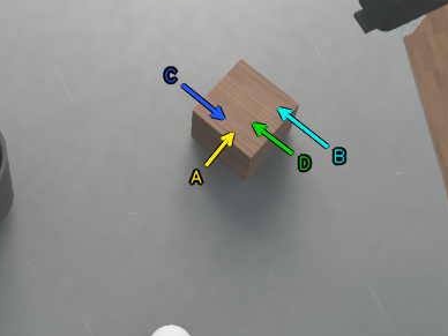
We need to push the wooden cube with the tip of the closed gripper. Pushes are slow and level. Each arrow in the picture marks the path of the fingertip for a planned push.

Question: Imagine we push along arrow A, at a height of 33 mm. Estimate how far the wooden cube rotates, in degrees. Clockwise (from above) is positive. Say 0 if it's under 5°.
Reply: 0
